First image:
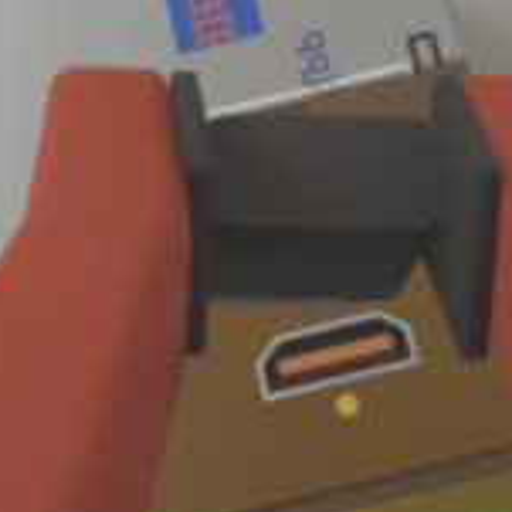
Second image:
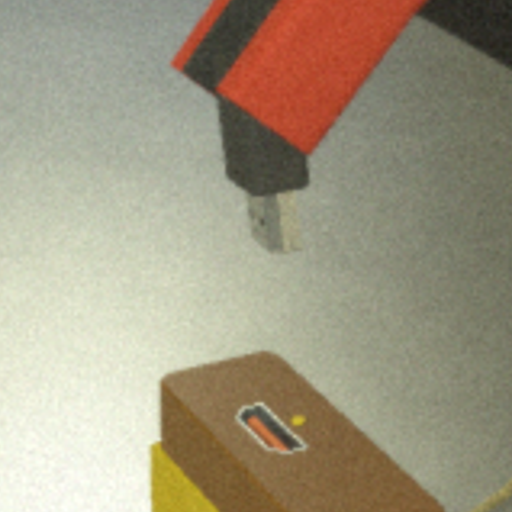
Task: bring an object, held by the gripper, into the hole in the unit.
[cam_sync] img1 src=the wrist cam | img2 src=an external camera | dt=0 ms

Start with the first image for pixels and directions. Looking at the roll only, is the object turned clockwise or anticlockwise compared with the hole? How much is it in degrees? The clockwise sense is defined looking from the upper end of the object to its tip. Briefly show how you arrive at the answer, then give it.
Across its tip, its midline runs from (196, 280) to (362, 283)
Matched to the hole, that would run from (198, 297) to (359, 266)
So it's rolled about 12° clockwise
Final answer: clockwise, 12 degrees

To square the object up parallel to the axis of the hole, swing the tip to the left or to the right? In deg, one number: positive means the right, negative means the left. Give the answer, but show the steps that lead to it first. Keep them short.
Tip at (279, 281)
20 mm back along its center line: (309, 203)
If it were straight, that would be at (246, 219)
The difference has a component of 62.7 px to the right
At about 13.08 px/mm, that's 62.7 / 13.08 = 4.8 mm
Its upper end leans asin(4.8 / 20) = 14° that way, so its tip points to the left
Final answer: 14

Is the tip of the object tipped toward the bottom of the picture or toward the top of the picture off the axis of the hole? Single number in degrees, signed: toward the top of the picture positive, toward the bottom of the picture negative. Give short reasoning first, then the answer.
Tip at (279, 281)
20 mm back along its center line: (309, 203)
If it were straight, that would be at (246, 219)
The difference has a component of 15.0 px toward the top of the picture
At about 12.78 px/mm, that's 15.0 / 12.78 = 1.2 mm
Its upper end leans asin(1.2 / 20) = 3° that way, so its tip points toward the bottom of the picture
Final answer: -3

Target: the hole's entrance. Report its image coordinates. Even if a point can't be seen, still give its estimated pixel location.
(334, 352)

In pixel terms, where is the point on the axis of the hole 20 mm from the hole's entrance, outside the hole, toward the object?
(310, 305)

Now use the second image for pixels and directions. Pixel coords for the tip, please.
(274, 243)

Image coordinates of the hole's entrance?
(267, 429)

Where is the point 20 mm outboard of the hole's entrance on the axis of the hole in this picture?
(268, 311)

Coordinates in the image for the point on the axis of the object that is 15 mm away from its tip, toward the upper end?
(262, 142)

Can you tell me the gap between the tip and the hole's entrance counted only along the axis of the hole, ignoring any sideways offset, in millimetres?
31.7 mm

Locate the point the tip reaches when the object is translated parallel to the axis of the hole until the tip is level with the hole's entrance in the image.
(273, 433)

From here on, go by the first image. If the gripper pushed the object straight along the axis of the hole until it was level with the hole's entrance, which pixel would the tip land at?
(320, 359)
